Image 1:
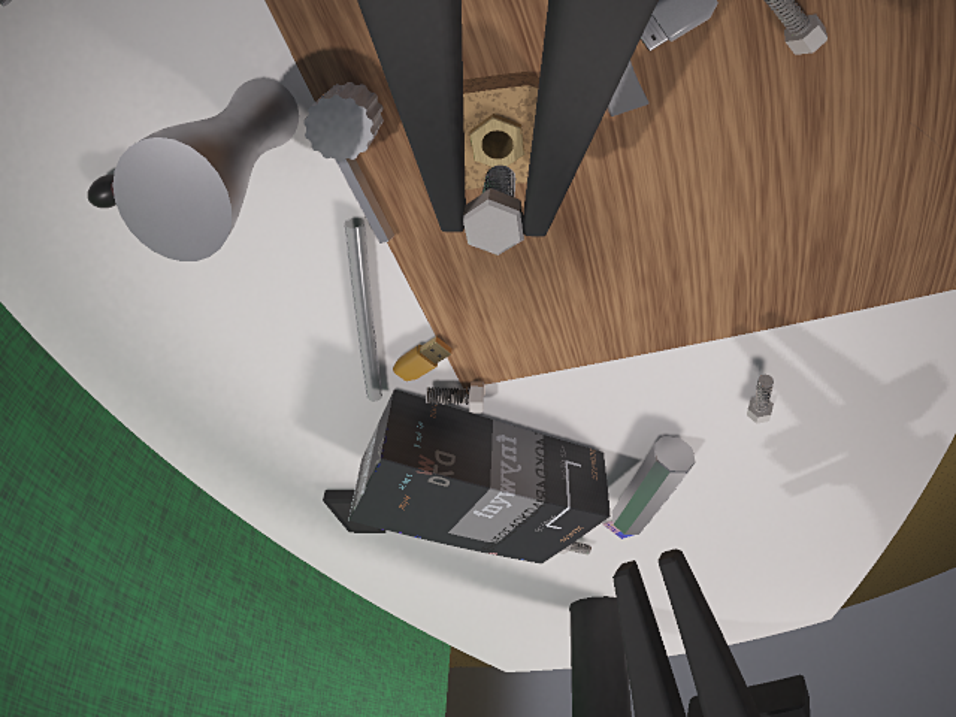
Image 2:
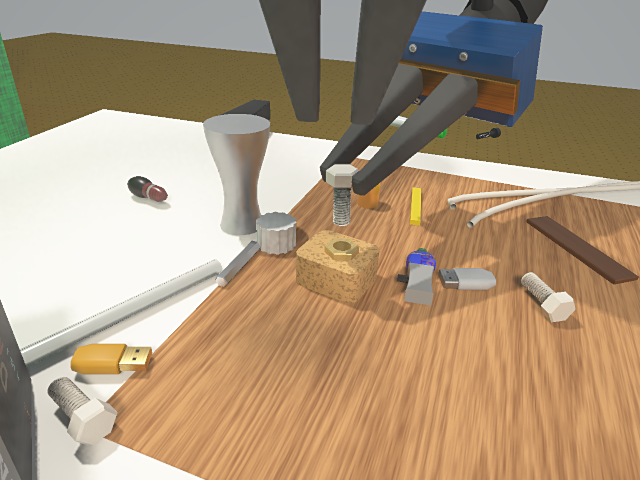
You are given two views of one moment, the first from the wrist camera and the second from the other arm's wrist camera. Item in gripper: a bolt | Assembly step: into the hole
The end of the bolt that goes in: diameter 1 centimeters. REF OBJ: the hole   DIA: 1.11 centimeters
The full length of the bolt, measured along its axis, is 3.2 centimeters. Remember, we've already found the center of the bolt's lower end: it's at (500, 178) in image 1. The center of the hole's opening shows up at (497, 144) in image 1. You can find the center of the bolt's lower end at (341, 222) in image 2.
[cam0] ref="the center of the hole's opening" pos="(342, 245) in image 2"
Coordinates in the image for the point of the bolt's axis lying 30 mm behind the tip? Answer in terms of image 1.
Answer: (493, 225)
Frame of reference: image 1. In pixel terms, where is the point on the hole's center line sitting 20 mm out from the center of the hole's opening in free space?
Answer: (496, 168)
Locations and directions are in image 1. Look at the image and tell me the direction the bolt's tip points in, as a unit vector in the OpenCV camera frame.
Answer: [0.10, -0.72, 0.69]
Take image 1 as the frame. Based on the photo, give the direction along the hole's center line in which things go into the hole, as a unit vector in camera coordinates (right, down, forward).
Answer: [0.05, -0.71, 0.70]
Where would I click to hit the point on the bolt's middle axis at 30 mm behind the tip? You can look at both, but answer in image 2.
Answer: (342, 172)
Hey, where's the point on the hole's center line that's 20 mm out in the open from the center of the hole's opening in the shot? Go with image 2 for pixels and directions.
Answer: (344, 216)
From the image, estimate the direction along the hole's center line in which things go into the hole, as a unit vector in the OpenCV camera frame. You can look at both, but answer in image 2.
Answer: [-0.04, 0.86, 0.51]
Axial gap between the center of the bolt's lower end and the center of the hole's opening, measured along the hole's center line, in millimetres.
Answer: 18 mm
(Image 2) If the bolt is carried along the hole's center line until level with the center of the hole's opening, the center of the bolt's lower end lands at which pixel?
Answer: (339, 249)
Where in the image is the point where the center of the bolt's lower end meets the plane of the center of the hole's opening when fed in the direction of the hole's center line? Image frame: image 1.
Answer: (501, 156)
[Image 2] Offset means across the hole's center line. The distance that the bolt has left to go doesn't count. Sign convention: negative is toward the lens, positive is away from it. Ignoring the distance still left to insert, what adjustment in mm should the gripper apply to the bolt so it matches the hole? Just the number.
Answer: 4
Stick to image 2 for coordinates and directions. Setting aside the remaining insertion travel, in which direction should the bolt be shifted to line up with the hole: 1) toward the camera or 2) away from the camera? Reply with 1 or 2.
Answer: 2
